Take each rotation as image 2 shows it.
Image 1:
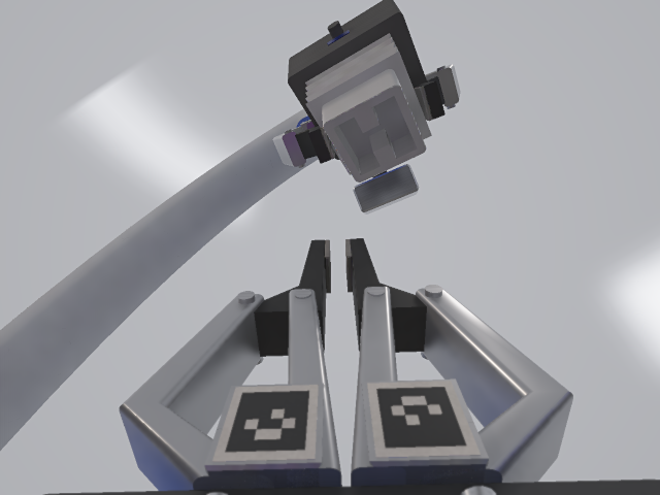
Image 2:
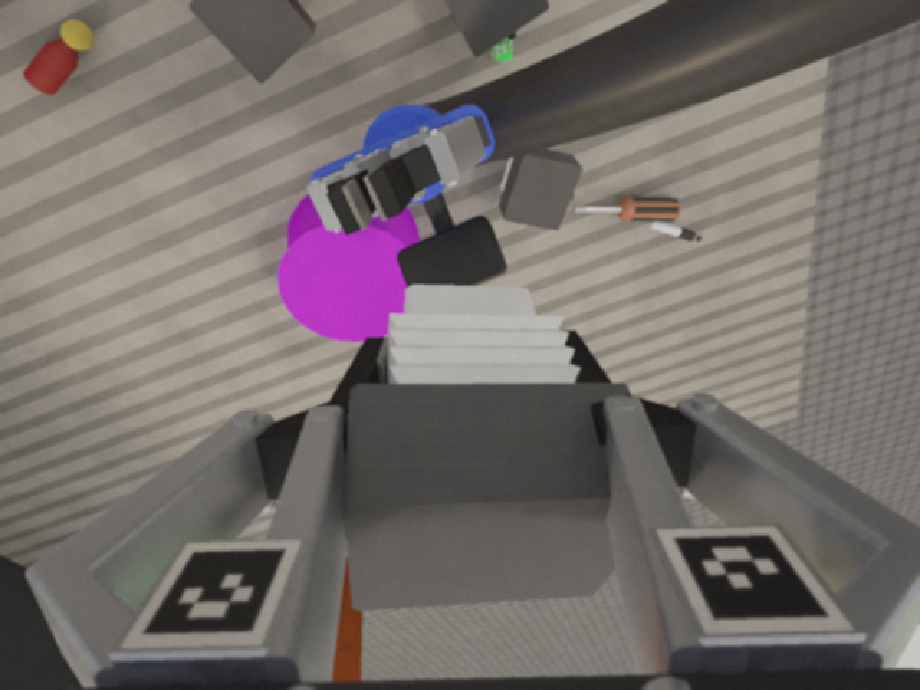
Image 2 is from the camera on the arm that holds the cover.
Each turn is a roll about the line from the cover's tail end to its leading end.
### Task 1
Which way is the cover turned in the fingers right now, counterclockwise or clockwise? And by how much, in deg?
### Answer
8.7° clockwise
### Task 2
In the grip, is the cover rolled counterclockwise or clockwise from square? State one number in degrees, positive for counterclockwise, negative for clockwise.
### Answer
-8.7
